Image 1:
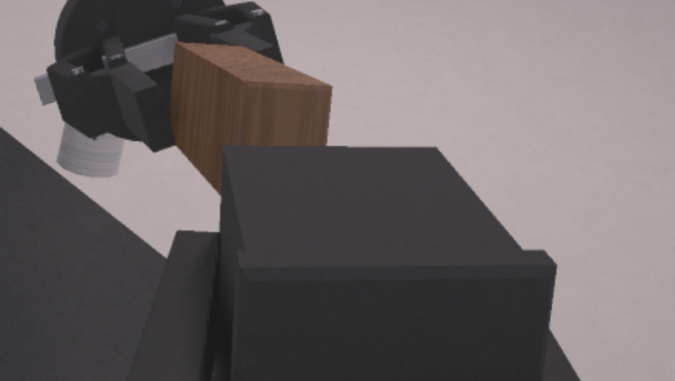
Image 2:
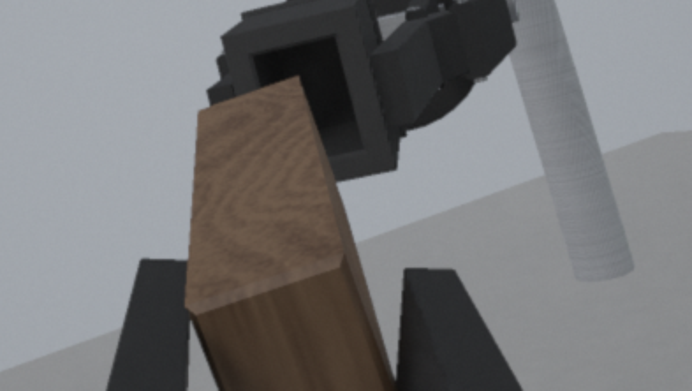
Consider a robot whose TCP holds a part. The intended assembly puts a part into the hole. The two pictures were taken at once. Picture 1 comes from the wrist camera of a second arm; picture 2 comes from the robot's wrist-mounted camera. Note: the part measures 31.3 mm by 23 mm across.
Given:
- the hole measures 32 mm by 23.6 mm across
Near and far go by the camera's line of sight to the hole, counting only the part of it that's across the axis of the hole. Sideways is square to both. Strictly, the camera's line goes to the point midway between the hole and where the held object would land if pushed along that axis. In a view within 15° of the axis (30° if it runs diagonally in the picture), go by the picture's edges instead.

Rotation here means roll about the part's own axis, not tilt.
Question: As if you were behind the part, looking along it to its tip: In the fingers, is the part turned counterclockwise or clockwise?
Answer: counterclockwise
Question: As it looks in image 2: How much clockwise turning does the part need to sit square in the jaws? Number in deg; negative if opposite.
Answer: 21.8
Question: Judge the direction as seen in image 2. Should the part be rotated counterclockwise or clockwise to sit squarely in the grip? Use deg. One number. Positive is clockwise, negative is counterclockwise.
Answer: 21.8
